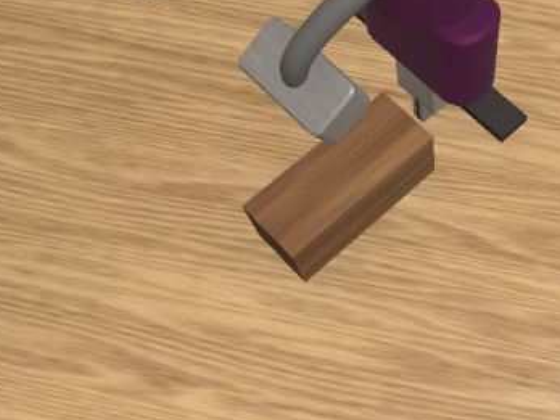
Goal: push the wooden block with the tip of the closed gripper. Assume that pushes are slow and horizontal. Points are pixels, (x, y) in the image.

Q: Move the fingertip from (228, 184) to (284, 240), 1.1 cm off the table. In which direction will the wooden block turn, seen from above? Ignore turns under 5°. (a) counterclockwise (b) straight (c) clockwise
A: a
